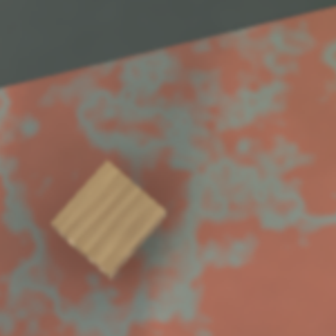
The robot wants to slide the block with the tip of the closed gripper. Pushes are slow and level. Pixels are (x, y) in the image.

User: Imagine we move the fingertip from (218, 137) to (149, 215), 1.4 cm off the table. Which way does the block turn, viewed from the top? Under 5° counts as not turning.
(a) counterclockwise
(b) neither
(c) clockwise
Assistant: c
